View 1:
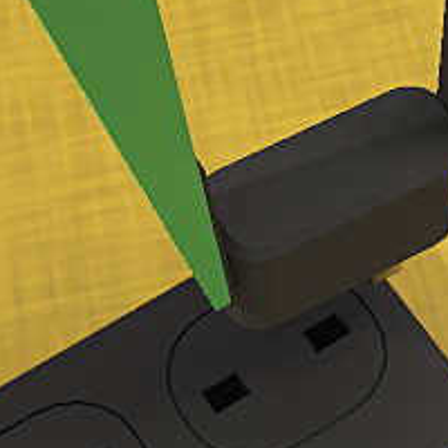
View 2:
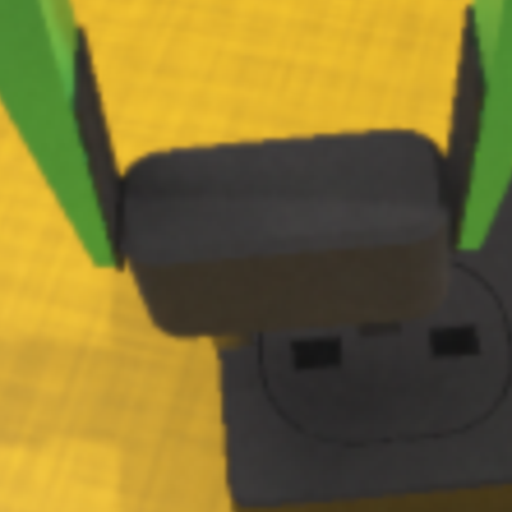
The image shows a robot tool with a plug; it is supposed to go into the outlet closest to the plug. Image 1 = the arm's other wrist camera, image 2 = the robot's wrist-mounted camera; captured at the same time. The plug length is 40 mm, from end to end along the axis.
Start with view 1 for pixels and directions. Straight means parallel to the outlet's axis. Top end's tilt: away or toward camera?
away

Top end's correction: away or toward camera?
toward

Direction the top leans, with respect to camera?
Away from the camera.

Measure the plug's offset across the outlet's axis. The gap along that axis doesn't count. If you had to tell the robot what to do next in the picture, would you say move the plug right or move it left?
I'd say move it left.

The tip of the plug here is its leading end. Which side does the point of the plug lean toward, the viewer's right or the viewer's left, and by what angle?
The viewer's left, 4°

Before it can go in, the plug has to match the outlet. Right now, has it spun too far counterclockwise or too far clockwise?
clockwise

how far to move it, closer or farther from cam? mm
closer, 6.6 mm
